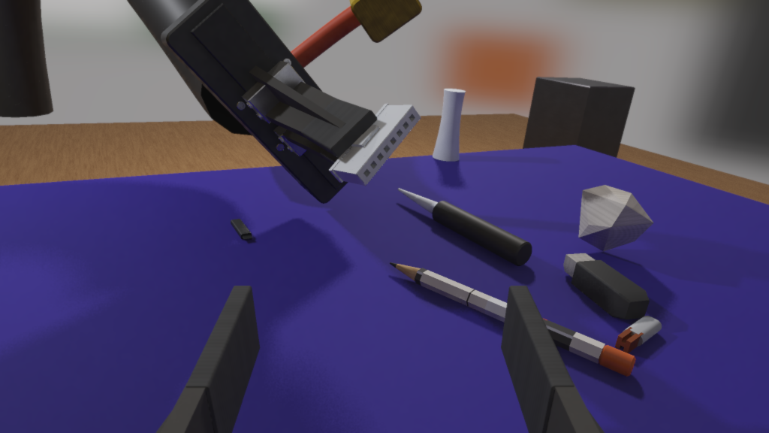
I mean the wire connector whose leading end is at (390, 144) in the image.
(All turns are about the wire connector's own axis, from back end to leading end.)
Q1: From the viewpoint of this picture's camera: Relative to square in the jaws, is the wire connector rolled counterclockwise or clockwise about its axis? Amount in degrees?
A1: 0°
